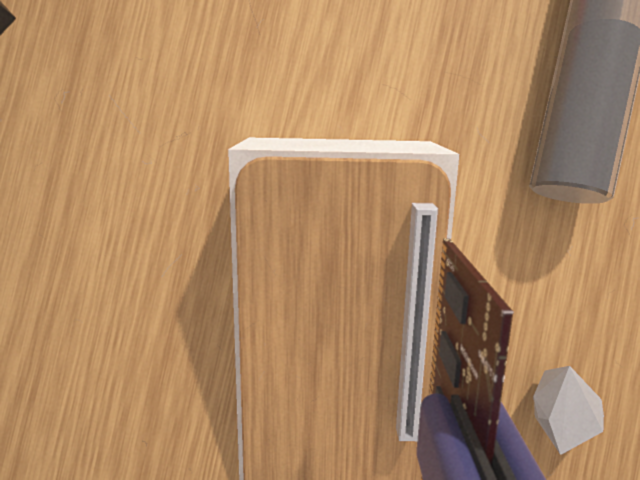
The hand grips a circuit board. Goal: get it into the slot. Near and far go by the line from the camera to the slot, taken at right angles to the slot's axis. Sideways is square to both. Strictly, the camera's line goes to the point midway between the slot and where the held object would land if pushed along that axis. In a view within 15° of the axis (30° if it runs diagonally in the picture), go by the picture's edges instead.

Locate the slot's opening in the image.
(417, 333)

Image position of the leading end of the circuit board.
(433, 374)

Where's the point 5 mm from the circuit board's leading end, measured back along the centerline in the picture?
(437, 385)

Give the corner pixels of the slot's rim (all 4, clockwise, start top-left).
(422, 216), (431, 217), (412, 435), (404, 435)

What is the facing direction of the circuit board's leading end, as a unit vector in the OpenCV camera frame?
[0.00, -0.28, 0.96]

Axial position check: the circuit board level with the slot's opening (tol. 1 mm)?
No

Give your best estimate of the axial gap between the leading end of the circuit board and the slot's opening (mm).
22.9

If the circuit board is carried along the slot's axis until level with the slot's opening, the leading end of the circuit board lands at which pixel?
(417, 332)

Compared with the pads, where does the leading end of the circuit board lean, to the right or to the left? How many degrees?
0°

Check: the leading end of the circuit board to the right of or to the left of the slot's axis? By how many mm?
0.2 mm right

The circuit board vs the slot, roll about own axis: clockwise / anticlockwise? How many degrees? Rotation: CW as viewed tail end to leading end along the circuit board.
0°

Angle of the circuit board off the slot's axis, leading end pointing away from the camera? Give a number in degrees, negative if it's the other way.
0
